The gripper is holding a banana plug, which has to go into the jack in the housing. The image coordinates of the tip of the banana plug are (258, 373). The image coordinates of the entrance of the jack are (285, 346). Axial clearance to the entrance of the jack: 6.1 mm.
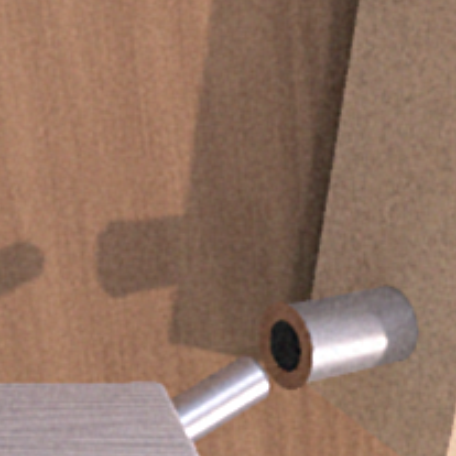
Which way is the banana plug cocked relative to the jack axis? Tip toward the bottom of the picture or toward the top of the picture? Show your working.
Tip at (258, 373)
10 mm back along its center line: (164, 431)
If it were straight, that would be at (161, 395)
The difference has a component of 36.4 px toward the bottom of the picture
At about 12.58 px/mm, that's 36.4 / 12.58 = 2.9 mm
Its back end leans asin(2.9 / 10) = 17° that way, so its tip points toward the top of the picture
So: Up
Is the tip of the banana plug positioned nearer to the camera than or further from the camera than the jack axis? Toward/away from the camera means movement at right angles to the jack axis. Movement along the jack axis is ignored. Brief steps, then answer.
Tip at (258, 373), jack at (285, 346)
Gap along the axis ≈ 6.1 mm
Pushed straight in, it lands at (313, 361)
Its miss has a component of 24.3 px nearer to the camera
Scale that way ≈ 6.74 px/mm
Offset = 24.3 / 6.74 = 3.6 mm
So: Nearer
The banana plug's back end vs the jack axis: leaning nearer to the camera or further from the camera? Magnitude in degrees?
Further, 10 degrees
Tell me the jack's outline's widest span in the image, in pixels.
53 px
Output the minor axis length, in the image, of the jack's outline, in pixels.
31 px
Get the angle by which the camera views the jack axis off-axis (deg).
53 degrees
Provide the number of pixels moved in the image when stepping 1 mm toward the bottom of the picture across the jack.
11.3
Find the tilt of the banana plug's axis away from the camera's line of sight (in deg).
66 degrees
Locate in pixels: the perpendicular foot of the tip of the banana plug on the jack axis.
(231, 357)
